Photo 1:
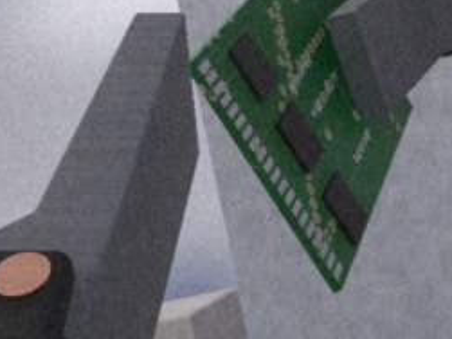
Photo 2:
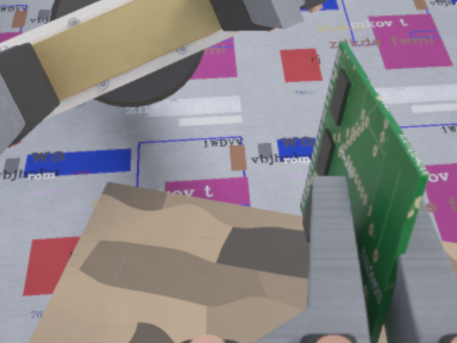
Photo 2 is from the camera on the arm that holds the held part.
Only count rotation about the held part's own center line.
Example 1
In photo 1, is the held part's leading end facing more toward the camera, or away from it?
toward
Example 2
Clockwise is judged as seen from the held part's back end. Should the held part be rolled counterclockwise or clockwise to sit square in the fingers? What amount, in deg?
counterclockwise, 11.8 degrees
